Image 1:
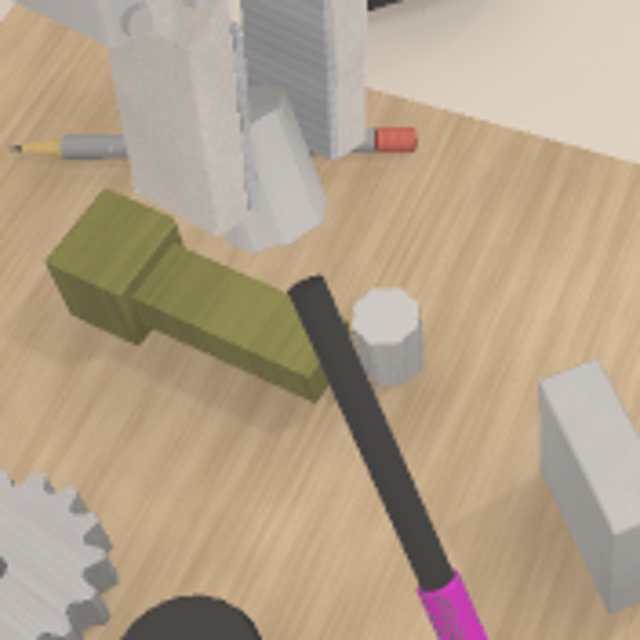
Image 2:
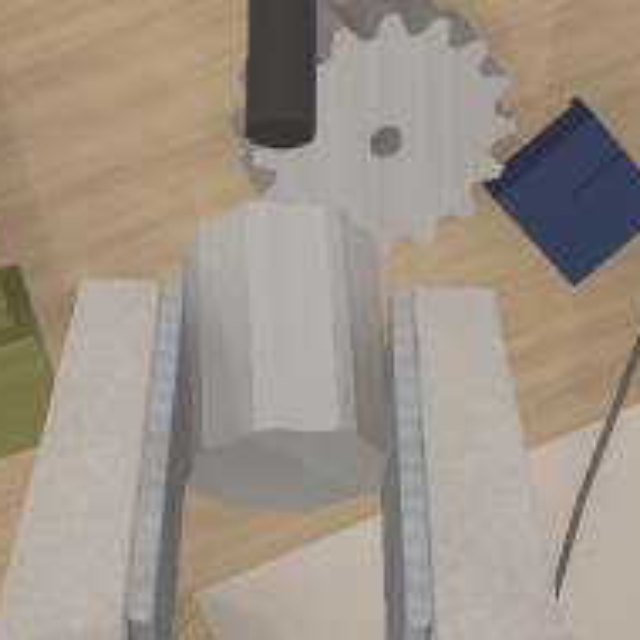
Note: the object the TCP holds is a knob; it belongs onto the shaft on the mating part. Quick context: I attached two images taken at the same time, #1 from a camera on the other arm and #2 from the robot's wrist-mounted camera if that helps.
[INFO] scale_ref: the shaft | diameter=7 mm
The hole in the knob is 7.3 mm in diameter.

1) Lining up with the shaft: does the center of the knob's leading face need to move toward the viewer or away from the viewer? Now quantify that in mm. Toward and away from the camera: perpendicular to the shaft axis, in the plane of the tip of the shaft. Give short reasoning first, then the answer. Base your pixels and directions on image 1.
Image 1: leading end at (278, 224), shaft at (305, 284)
Image 2: leading end at (278, 249), shaft at (280, 133)
Let g be the gap along the axis, d the offset away from image 1's camera, and s the offset to the right in image 1
s ≈ 0.0 mm
In image 1 it looks 11.8 mm out along the axis: 0.95 g + 0.32 d = 11.8
In image 2 it looks 0.0 mm across the axis (right is positive): -0.57 d - 0.82 s = 0.0
Solving: g = 12.4 mm, d = 0.0 mm
Answer: 0.0 mm

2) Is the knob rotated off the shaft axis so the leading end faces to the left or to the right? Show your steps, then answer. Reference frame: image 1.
Leading end at (278, 224)
10 mm back along its center line: (259, 176)
If it were straight, that would be at (256, 174)
The difference has a component of 2.1 px to the right
At about 5.8 px/mm, that's 2.1 / 5.8 = 0.4 mm
Its back end leans asin(0.4 / 10) = 2° that way, so its leading end points to the left
Answer: Left

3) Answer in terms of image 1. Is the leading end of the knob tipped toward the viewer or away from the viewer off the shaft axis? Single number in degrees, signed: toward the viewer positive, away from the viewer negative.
-9
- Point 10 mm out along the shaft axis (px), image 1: (284, 236)
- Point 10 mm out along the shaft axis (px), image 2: (278, 226)
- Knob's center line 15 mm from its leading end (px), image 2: (285, 390)
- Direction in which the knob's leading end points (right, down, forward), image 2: [-0.05, -0.84, 0.54]
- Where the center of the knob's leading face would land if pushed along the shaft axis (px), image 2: (280, 133)
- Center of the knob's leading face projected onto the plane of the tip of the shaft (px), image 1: (305, 284)

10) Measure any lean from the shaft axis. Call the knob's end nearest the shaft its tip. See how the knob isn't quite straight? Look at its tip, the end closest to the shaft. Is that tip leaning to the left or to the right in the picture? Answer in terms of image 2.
Left

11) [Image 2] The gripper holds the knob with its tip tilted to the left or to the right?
The tip is tilted to the left.
